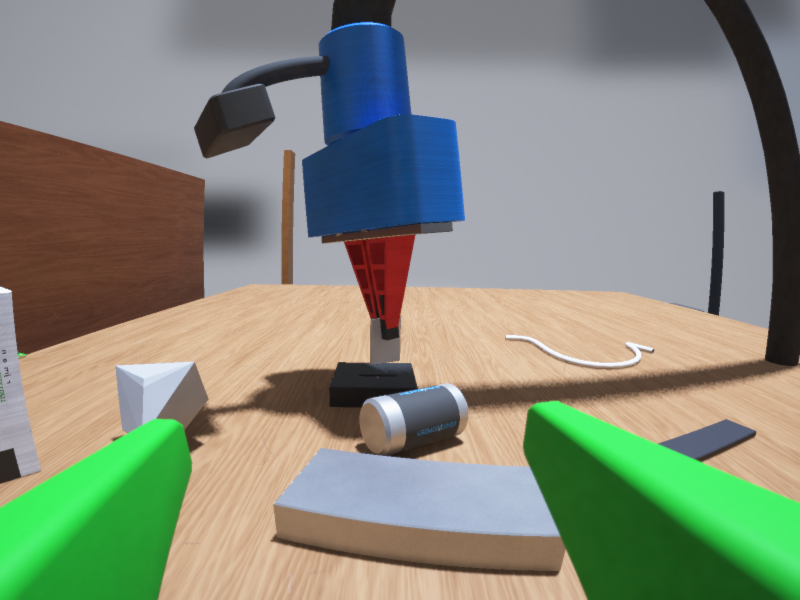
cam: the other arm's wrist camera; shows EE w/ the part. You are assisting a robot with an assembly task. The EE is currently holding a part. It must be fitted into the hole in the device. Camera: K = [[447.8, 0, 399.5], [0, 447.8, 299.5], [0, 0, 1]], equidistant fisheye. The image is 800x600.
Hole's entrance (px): x=377, y=375
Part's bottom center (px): x=385, y=362
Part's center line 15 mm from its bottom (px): x=385, y=341
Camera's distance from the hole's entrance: 31.8 cm
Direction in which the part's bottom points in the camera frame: [-0.02, 0.99, 0.12]
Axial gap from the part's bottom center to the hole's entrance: 9.5 mm
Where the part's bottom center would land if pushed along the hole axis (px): x=385, y=375

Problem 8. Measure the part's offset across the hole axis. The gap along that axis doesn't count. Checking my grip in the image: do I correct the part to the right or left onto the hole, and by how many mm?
Left, 5.2 mm

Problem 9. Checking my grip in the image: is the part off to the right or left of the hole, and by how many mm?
Right, 5.2 mm

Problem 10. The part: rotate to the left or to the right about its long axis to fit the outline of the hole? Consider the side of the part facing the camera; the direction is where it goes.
Left

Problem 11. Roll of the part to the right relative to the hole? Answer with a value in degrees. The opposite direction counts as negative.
33

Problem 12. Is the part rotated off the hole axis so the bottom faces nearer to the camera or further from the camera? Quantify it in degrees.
0°

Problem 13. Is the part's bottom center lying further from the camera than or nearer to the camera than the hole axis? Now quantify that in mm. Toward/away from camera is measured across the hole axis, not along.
Can't tell exactly from this view: probably between 9.0 mm nearer and 2.0 mm further. A closer look or another angle would help.
